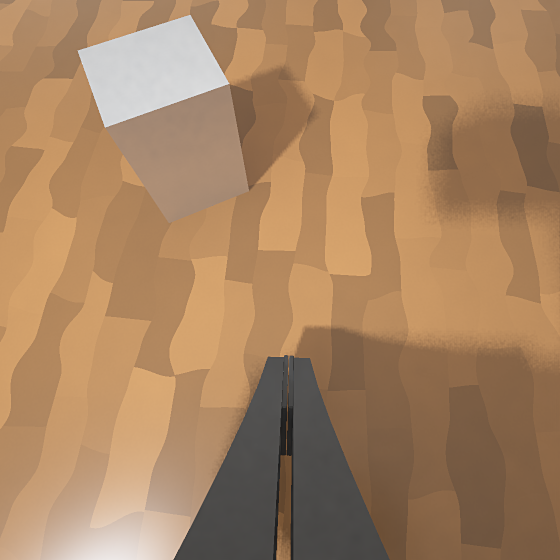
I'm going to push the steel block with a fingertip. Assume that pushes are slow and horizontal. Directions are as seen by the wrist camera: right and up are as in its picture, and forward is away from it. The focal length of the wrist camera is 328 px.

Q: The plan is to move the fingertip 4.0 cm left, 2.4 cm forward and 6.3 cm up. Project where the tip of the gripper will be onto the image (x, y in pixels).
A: [175, 183]

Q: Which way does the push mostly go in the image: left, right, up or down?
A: up

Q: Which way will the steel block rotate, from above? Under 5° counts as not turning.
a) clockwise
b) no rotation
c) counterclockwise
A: a
